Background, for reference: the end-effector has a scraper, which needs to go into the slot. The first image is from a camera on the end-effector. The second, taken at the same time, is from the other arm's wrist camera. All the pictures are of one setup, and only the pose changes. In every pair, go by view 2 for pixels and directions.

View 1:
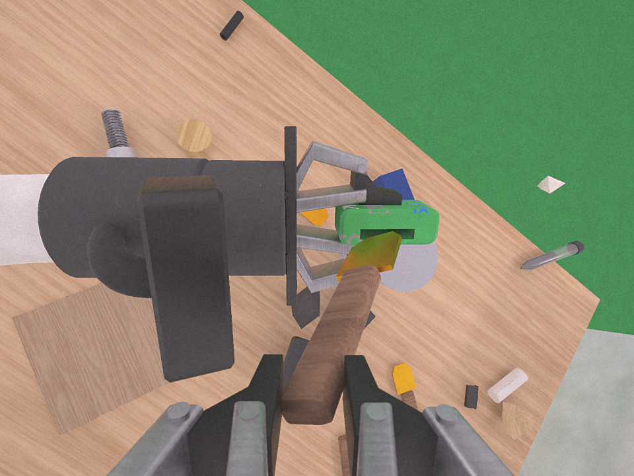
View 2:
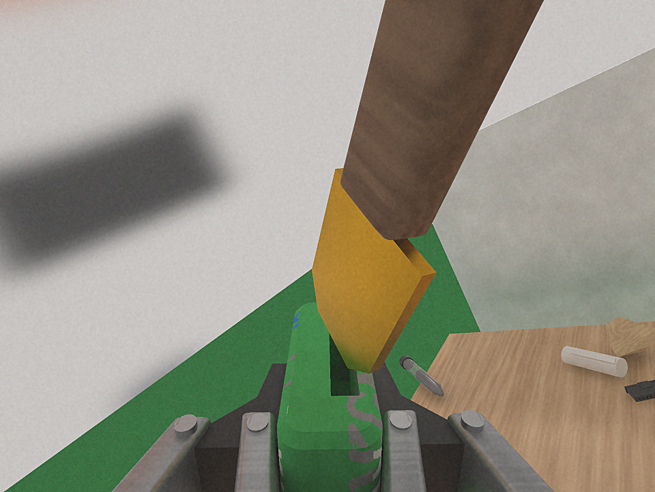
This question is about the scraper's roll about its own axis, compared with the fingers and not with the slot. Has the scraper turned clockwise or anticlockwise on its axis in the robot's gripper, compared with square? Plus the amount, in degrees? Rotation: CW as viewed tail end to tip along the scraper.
29° anticlockwise

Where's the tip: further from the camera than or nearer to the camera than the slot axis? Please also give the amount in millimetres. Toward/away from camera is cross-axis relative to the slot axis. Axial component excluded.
6.7 mm nearer

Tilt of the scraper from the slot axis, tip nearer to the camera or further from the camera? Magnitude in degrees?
24° further

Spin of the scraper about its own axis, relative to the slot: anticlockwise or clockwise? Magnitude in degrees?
27° anticlockwise
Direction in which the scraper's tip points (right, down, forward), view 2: [-0.19, 0.73, 0.66]

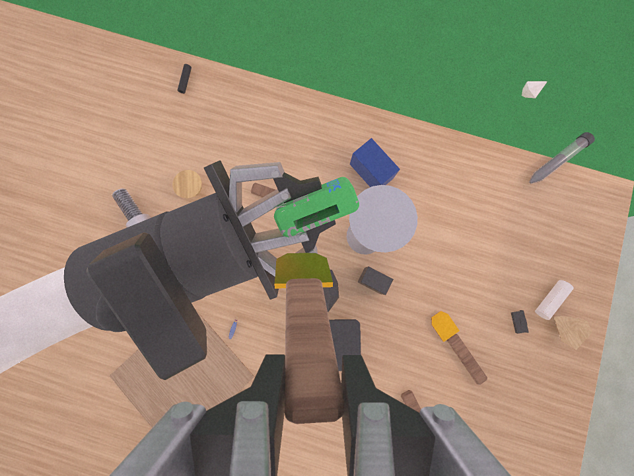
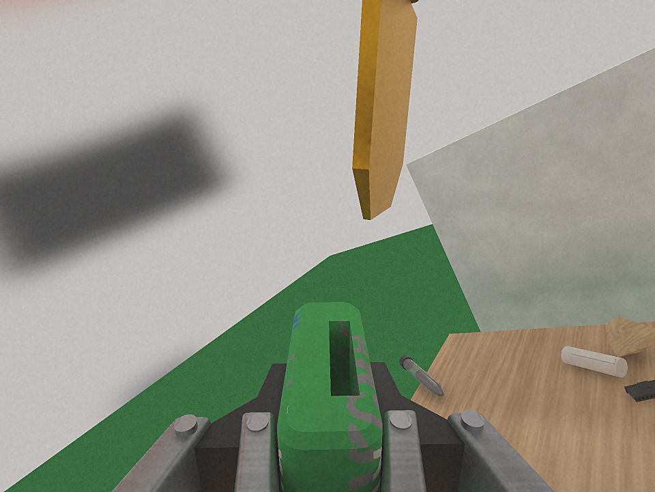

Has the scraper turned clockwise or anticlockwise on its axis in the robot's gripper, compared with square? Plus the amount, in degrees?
0°

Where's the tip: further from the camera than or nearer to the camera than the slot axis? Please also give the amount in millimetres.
11.4 mm nearer

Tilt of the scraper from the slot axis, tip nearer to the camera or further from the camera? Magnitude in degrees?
2° nearer

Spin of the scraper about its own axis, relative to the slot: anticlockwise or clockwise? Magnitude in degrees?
23° clockwise
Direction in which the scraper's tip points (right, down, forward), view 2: [-0.04, 0.96, 0.27]

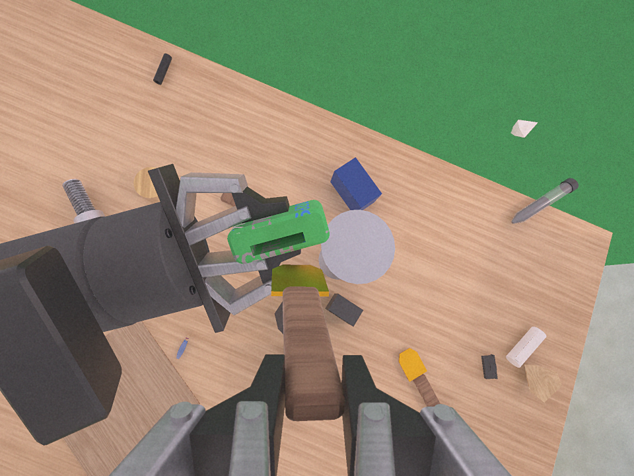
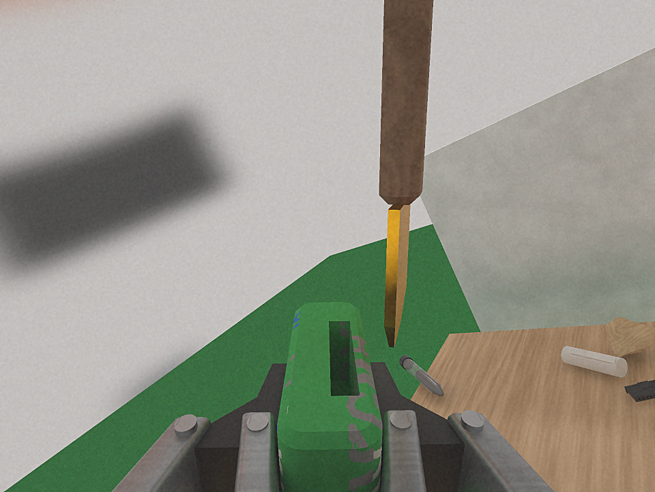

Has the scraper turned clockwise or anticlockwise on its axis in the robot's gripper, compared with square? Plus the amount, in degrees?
3° clockwise

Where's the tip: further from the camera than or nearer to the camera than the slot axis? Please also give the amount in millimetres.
8.1 mm further

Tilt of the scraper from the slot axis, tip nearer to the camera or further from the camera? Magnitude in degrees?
3° nearer

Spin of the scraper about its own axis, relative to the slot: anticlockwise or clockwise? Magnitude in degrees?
18° clockwise
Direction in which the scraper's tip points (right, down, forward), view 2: [0.01, 0.97, 0.25]

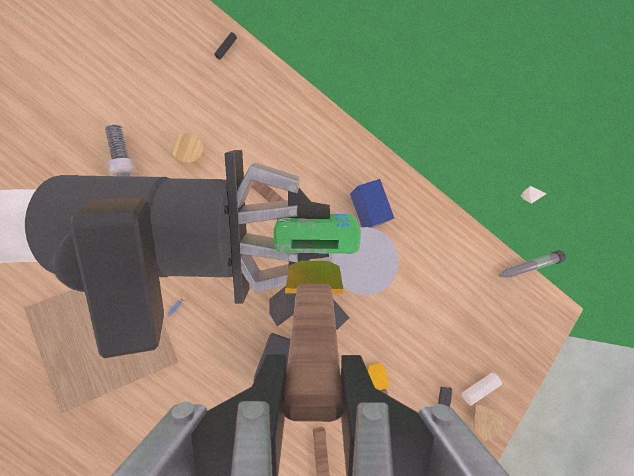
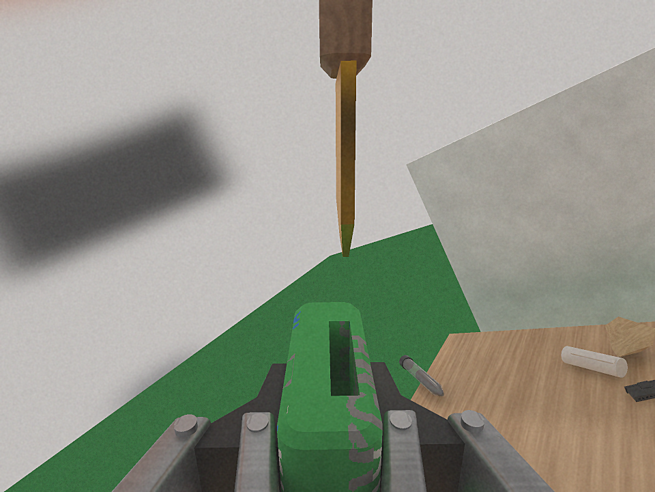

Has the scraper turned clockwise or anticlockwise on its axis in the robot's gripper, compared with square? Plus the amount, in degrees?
0°

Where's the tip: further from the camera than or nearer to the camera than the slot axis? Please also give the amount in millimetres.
0.0 mm

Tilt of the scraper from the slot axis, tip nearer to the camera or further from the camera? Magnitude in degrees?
0°

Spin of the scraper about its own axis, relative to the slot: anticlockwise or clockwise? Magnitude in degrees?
0°
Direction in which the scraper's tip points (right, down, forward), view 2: [0.01, 0.95, 0.31]

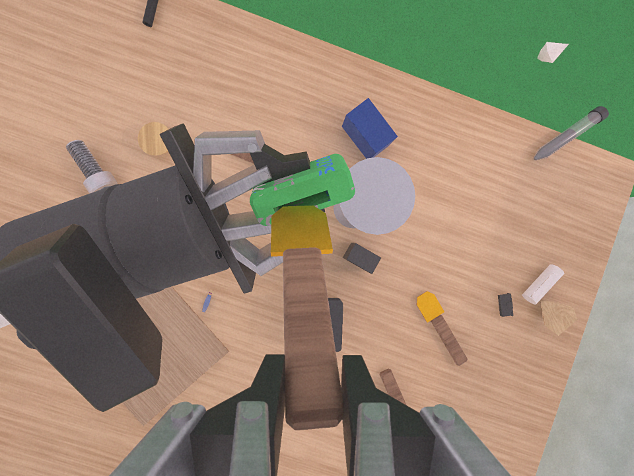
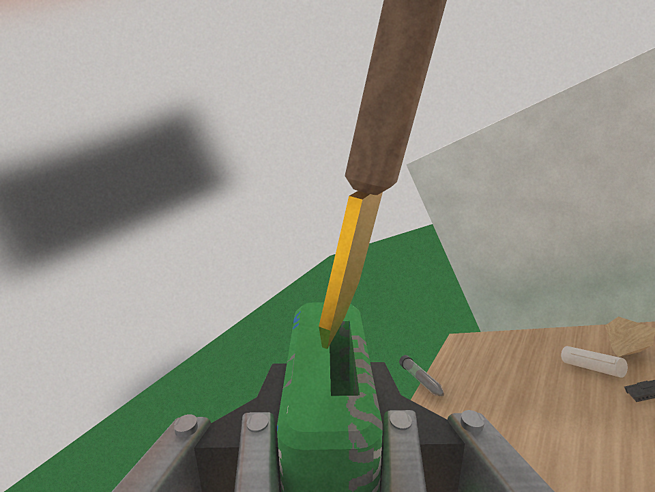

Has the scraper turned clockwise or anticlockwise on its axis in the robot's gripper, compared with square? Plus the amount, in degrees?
0°

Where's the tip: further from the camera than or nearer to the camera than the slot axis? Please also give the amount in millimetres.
1.5 mm nearer

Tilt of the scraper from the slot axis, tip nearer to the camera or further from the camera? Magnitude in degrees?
1° further

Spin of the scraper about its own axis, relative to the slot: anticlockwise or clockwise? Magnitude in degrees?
18° clockwise
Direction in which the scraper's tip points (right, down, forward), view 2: [-0.20, 0.92, 0.33]
